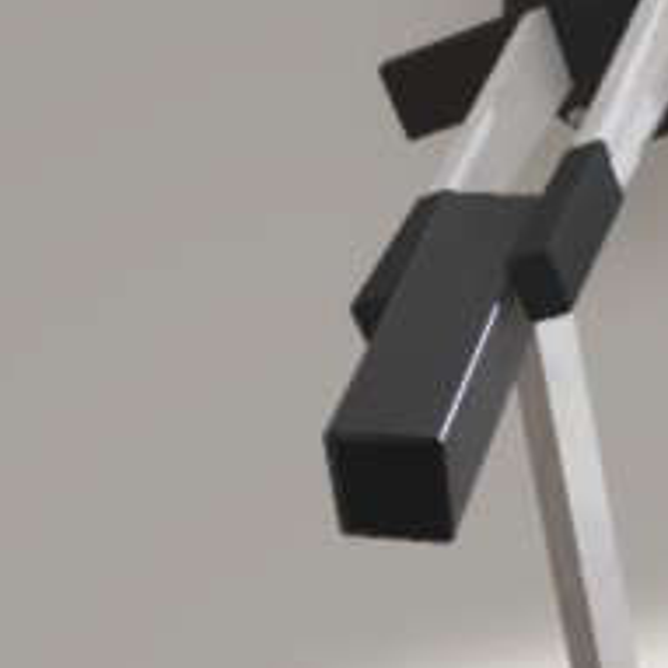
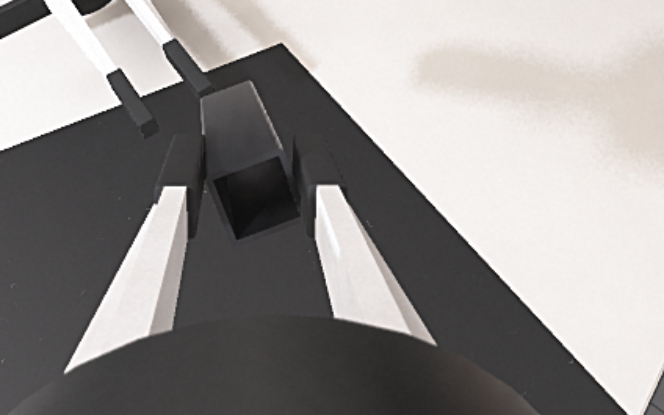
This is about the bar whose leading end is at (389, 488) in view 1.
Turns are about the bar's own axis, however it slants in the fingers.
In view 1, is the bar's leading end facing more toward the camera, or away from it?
toward

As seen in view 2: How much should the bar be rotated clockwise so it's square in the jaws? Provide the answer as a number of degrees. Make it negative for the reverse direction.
+20

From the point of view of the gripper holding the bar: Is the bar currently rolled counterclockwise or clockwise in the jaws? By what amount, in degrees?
20 degrees counterclockwise

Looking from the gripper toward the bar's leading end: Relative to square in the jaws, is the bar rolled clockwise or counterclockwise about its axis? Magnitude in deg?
20 degrees counterclockwise

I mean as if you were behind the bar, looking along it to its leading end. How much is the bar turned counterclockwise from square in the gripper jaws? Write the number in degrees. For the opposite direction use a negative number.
+20
